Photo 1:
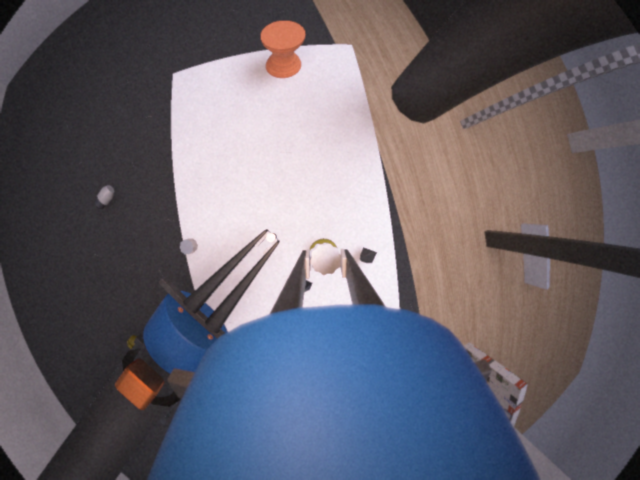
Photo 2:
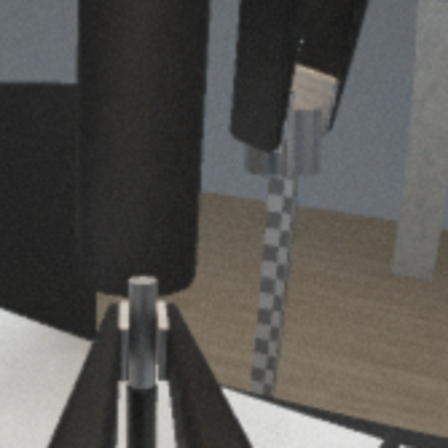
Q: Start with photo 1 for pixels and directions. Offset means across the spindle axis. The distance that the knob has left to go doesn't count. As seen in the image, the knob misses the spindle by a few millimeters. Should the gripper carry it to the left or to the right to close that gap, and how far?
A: To the left, 35 mm

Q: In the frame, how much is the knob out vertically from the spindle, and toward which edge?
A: 13 mm, toward the bottom edge

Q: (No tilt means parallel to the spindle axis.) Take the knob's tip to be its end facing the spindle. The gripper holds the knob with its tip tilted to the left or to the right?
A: The tip is tilted to the right.

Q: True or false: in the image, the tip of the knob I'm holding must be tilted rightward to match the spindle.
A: False
